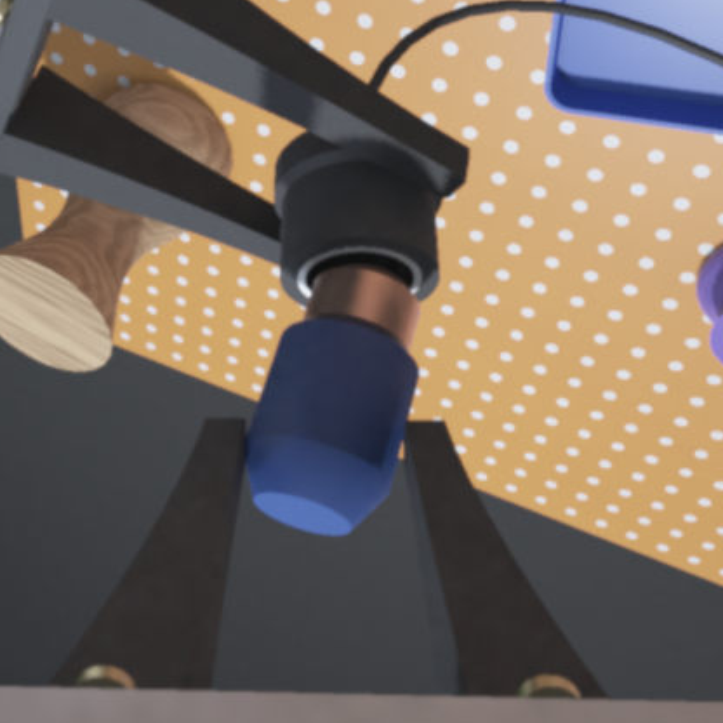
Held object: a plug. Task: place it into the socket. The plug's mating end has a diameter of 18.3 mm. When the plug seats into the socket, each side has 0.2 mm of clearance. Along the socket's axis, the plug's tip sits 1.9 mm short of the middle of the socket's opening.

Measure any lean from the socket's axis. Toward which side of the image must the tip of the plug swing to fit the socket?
Left
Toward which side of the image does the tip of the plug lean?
Right
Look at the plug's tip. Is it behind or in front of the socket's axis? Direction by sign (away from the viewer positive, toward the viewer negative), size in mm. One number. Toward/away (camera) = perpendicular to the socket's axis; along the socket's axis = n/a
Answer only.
-1.2
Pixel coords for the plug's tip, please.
(370, 285)
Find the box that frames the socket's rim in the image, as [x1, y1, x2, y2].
[304, 251, 414, 306]
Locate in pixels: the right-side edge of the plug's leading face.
(407, 293)
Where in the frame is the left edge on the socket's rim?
(304, 281)
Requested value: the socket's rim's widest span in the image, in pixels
109 px
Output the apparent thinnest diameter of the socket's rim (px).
55 px
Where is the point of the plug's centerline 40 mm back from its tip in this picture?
(303, 509)
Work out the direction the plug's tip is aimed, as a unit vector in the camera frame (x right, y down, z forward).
[0.29, -0.82, 0.48]
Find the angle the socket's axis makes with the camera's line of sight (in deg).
60°
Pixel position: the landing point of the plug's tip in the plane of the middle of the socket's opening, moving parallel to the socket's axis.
(370, 276)
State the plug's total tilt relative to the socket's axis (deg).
16°
